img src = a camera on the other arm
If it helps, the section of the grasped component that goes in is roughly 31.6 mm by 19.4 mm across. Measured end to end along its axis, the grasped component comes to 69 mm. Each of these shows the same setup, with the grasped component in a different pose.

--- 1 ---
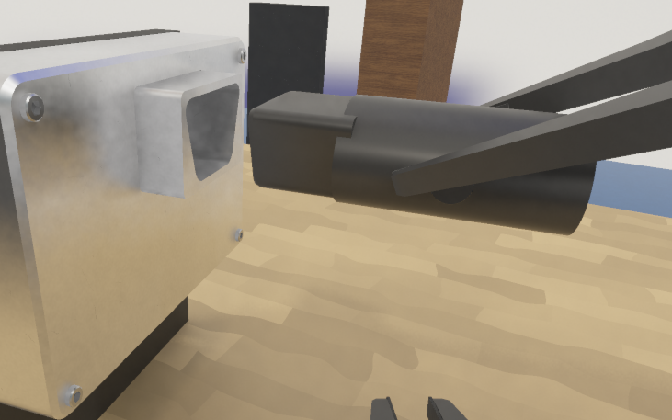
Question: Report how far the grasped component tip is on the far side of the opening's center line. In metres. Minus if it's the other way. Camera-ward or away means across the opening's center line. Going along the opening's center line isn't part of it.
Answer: 0.0000
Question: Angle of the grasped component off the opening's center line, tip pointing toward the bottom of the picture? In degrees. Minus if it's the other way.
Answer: 0
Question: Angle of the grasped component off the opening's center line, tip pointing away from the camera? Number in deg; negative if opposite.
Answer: 0
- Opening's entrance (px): [215, 132]
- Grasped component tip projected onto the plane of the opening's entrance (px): [215, 132]

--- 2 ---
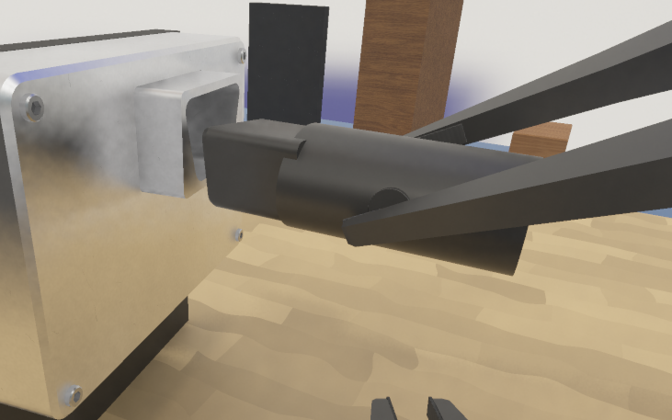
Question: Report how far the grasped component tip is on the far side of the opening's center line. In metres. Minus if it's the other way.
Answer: -0.0020
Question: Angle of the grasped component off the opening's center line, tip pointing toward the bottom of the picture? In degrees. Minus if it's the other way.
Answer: -3
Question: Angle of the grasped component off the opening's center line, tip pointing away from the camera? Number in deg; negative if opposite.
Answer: 6
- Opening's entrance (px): [215, 132]
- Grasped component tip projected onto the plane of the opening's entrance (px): [209, 158]

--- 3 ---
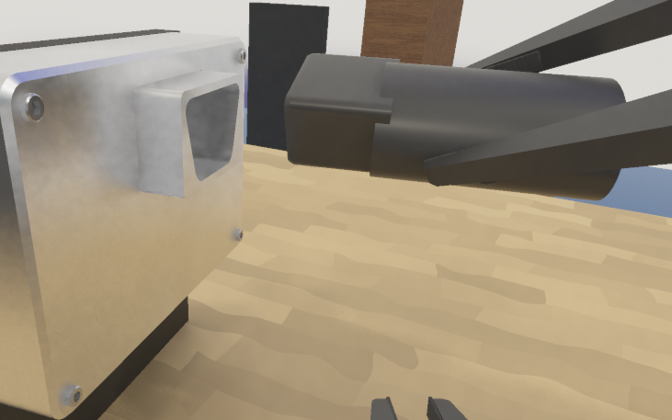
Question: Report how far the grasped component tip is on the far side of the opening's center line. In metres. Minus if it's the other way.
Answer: 0.0036
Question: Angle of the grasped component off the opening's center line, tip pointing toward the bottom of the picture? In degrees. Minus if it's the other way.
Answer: 1
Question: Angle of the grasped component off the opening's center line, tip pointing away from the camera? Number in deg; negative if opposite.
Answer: -6
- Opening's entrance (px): [215, 132]
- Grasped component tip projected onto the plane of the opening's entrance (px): [223, 103]

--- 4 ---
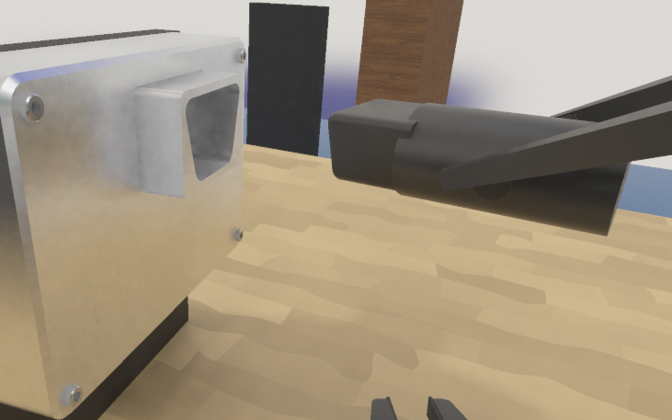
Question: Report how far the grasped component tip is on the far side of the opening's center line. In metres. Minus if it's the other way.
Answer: 0.0309
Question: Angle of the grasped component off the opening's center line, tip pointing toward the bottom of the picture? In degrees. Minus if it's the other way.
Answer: -2
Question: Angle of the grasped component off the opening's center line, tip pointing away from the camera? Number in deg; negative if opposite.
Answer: 15
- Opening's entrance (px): [215, 132]
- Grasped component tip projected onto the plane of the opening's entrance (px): [256, 127]

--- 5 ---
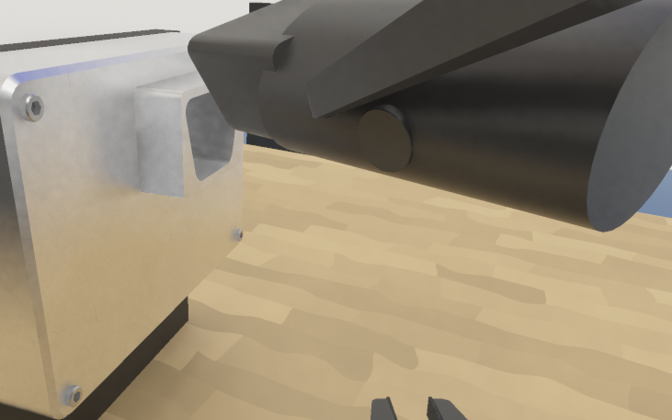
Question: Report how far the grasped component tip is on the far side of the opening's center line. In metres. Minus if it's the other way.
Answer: -0.0265
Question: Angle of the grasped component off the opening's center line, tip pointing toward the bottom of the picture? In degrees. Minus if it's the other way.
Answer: -3
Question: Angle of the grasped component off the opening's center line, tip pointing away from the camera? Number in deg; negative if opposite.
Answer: 29
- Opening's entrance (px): [215, 132]
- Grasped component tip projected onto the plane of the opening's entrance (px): [169, 57]

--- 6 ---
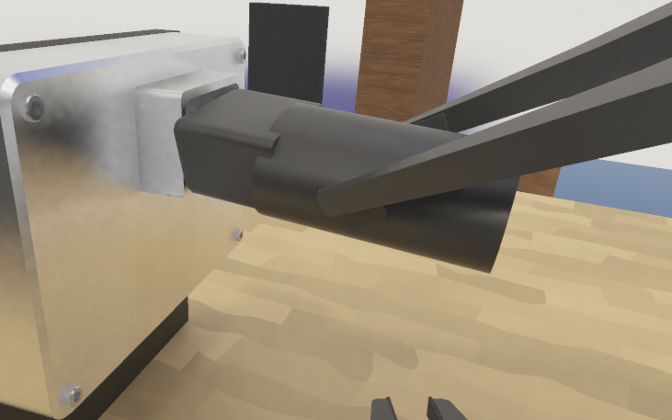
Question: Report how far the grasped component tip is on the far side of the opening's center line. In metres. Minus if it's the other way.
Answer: -0.0075
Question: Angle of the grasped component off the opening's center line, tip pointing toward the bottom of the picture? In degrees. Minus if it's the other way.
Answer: -5
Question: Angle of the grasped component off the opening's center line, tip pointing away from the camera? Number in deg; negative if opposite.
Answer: 3
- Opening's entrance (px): [215, 132]
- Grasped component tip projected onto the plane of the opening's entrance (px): [202, 140]

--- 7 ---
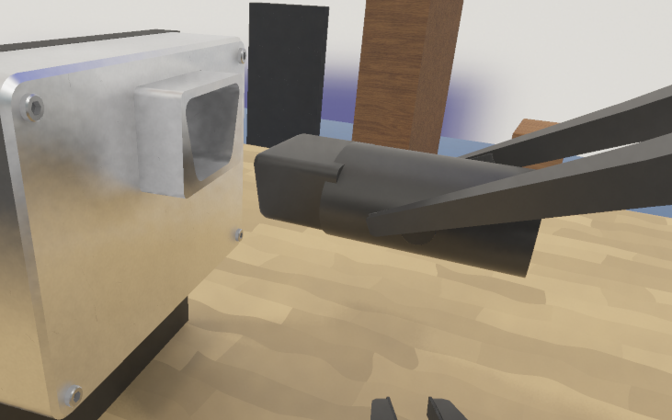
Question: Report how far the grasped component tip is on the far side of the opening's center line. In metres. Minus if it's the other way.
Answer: 0.0210
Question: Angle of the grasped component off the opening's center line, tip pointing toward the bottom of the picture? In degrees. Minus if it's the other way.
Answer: -2
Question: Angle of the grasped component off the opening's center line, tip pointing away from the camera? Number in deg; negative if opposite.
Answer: 7
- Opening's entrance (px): [215, 132]
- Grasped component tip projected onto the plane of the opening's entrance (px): [239, 170]

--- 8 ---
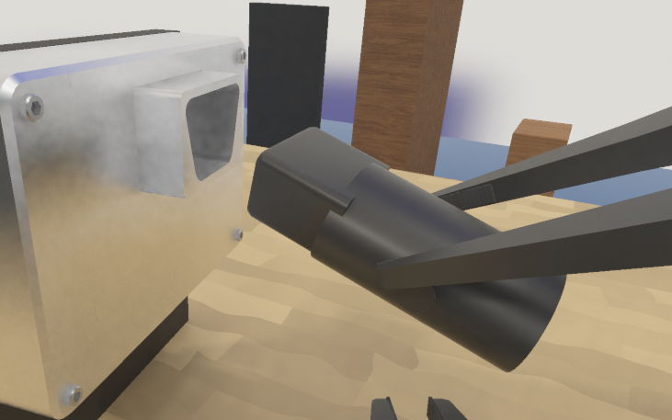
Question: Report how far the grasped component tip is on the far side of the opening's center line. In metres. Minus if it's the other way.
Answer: 0.0017
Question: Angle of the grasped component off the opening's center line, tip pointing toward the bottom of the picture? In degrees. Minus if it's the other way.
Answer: -20
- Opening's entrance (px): [215, 132]
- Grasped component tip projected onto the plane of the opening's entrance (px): [214, 162]
